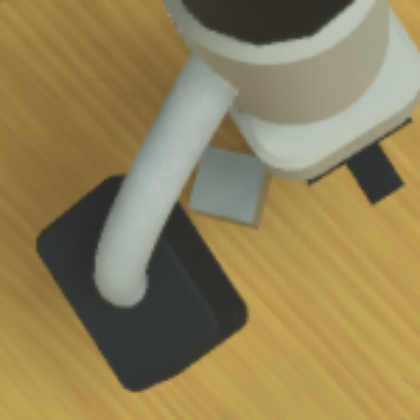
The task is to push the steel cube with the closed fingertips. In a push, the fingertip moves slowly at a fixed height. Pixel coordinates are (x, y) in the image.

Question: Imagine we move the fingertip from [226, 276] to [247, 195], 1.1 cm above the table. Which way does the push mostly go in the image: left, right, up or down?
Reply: up

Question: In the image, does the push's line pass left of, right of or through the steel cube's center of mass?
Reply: Right of it

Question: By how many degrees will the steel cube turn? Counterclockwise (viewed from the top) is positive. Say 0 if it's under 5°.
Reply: 21
